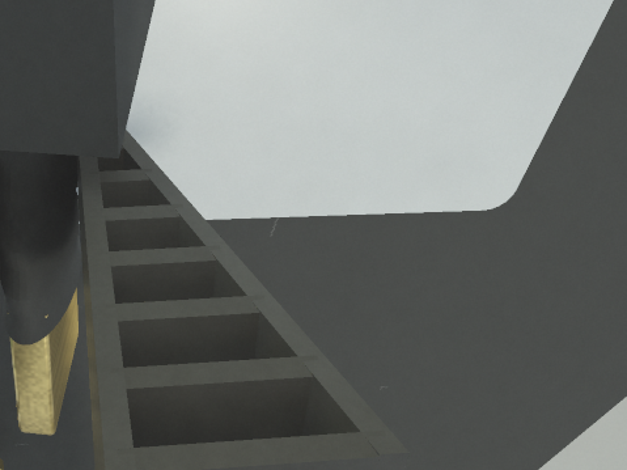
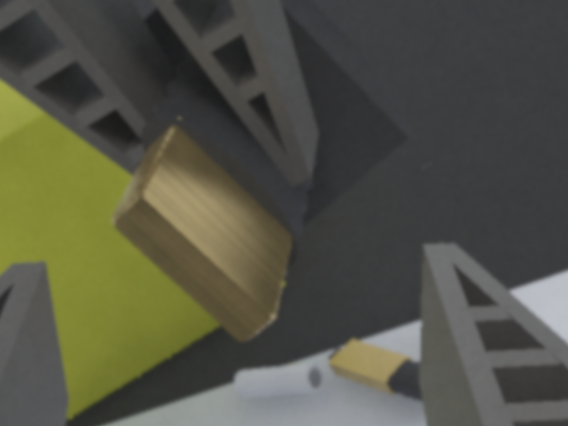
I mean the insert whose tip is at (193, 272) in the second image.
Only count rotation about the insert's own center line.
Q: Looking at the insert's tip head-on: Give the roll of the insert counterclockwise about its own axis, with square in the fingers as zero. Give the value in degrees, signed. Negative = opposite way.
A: 12
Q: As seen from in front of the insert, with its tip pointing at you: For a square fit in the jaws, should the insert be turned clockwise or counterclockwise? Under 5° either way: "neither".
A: clockwise
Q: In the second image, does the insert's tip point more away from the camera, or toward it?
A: toward
